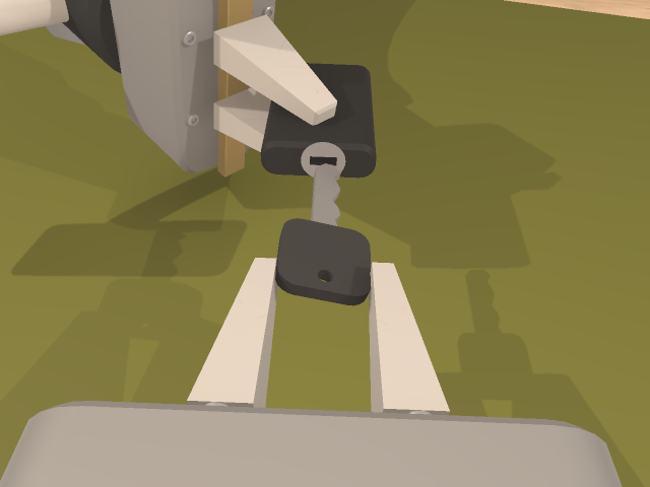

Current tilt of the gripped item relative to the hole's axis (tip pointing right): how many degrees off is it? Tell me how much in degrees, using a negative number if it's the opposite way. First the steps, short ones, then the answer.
Tip at [328, 167]
50 mm back along its center line: [323, 285]
If it were straight, that would be at [323, 285]
The difference has a component of 0.0 px right
At about 4.03 px/mm, that's 0.0 / 4.03 = 0.0 mm
Its tail end leans asin(0.0 / 50) = 0° that way
Final answer: 0

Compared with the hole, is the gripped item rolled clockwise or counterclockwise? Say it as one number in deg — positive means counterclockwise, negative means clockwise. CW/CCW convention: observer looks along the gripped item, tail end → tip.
-13

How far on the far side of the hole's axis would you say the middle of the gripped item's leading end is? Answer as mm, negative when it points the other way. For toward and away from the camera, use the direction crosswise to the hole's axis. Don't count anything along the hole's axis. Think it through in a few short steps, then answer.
Tip at [328, 167], hole at [323, 161]
Gap along the axis ≈ 1.4 mm
Pushed straight in, it lands at [328, 165]
Its miss has a component of 3.9 px to the far side
Scale that way ≈ 2.61 px/mm
Offset = 3.9 / 2.61 = 1.5 mm
Final answer: 1.5

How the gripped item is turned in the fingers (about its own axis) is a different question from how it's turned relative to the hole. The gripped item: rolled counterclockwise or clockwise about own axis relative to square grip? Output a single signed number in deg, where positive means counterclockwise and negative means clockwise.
-13

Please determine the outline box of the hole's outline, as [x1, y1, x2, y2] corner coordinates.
[309, 156, 337, 165]

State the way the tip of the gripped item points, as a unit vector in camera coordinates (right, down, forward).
[0.03, -0.69, 0.72]
